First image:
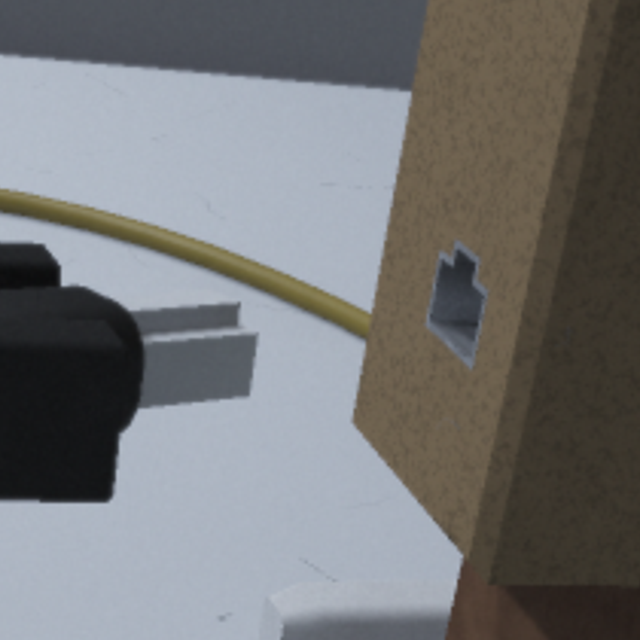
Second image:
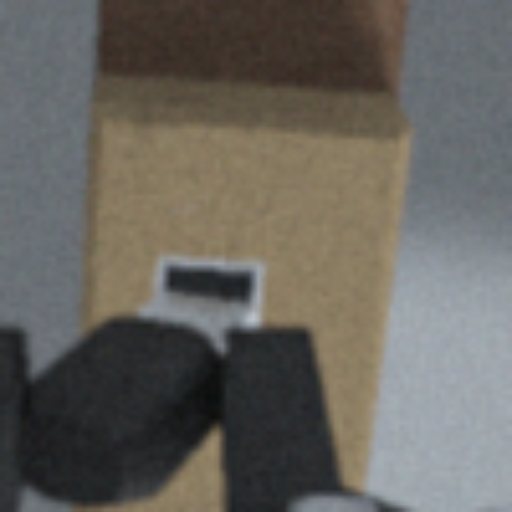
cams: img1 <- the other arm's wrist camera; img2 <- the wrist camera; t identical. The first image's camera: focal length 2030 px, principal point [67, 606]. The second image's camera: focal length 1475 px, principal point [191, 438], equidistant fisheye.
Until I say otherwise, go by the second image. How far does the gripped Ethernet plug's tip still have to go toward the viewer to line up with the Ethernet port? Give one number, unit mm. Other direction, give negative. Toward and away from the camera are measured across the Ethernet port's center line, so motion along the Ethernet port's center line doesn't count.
-5.0
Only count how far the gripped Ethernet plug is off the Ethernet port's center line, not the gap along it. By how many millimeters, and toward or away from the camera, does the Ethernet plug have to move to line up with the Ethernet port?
5.0 mm away from the camera.
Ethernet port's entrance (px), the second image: [208, 292]
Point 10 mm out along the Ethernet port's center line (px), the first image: [365, 305]
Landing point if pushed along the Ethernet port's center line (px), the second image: [207, 255]
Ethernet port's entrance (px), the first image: [456, 308]
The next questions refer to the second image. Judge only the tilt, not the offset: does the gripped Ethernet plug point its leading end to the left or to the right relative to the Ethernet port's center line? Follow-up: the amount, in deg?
Right, 21°
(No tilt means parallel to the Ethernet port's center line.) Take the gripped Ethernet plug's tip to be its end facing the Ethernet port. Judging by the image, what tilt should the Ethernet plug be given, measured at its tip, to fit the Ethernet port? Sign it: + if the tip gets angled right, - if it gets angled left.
-21°
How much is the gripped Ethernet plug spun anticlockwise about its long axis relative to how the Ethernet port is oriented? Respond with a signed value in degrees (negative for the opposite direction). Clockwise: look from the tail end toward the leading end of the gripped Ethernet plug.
4
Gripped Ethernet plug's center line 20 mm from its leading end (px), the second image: [138, 394]
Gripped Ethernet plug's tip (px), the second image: [209, 326]
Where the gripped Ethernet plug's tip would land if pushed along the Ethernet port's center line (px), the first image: [448, 355]
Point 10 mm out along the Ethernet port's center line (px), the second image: [209, 320]
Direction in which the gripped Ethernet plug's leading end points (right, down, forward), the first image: [0.83, -0.14, 0.54]
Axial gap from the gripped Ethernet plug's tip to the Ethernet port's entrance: 24.9 mm
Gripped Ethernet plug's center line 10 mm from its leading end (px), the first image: [140, 355]
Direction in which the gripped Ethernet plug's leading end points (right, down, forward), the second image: [0.37, -0.41, 0.84]
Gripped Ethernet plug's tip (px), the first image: [220, 348]
